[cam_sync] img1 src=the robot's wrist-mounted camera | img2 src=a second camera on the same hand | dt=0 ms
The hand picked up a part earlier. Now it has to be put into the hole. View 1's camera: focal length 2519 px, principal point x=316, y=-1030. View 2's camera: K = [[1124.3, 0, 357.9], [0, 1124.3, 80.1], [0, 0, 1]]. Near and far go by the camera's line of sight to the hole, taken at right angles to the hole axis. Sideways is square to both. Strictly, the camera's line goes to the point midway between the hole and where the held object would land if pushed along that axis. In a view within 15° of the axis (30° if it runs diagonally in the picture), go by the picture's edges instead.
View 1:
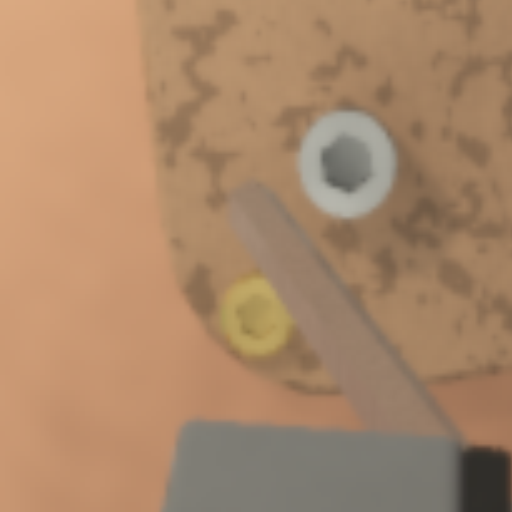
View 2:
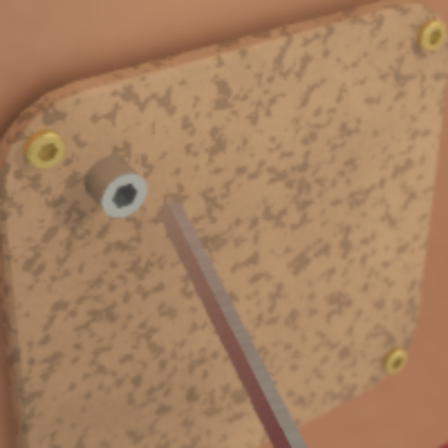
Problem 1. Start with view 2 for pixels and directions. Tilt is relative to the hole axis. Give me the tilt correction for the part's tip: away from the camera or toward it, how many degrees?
Away from the camera, 6°
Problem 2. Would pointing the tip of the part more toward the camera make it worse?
Yes
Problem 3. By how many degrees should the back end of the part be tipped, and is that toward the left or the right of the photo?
14°, toward the right.
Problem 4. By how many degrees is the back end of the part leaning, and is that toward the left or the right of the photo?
14°, toward the left.
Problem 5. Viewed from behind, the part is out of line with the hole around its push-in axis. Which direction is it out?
Clockwise
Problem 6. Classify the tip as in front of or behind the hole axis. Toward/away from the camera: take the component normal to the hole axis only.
In front
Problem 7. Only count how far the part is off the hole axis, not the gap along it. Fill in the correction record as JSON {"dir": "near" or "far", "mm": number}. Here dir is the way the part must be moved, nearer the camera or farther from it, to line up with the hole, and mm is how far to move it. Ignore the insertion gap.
{"dir": "far", "mm": 4.6}
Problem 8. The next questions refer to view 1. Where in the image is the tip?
x=250, y=206
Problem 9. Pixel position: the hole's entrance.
x=346, y=163
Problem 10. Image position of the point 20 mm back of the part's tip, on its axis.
x=316, y=297
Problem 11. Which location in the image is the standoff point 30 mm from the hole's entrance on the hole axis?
x=324, y=216
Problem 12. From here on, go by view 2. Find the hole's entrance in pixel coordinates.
x=124, y=195
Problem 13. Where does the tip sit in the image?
x=170, y=210
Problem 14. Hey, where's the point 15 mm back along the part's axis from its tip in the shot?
x=222, y=314
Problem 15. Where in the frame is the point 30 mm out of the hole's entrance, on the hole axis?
x=264, y=340
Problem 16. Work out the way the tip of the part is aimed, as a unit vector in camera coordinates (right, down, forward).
[-0.46, -0.63, 0.63]
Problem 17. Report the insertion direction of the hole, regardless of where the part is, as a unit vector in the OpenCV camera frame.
[-0.61, -0.42, 0.67]
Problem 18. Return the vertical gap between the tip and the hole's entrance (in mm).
11.7
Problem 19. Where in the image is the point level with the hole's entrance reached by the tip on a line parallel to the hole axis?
x=119, y=160
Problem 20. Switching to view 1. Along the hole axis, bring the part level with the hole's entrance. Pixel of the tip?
x=264, y=185
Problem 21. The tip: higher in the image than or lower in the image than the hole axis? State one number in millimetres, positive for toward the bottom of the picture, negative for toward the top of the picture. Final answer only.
1.3
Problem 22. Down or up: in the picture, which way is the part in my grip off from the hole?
down
